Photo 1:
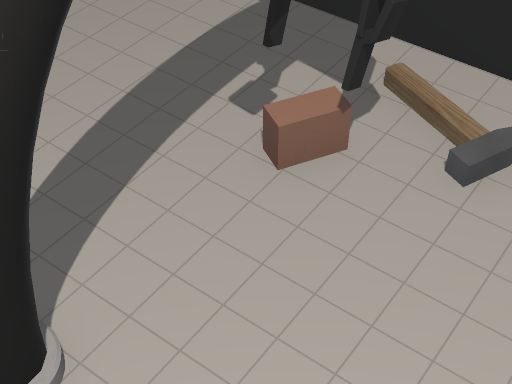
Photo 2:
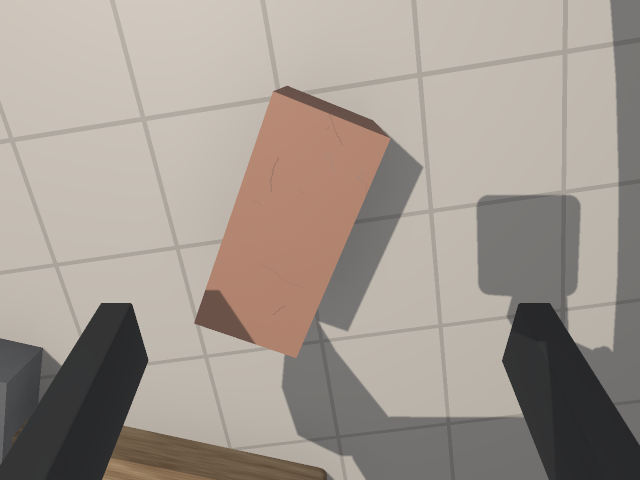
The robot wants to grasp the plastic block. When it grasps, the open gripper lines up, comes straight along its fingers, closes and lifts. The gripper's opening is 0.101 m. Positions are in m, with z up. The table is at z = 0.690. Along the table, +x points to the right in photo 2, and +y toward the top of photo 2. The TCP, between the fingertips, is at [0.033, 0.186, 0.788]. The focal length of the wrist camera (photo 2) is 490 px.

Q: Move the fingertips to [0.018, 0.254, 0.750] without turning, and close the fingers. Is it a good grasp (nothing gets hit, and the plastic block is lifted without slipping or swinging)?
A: No.
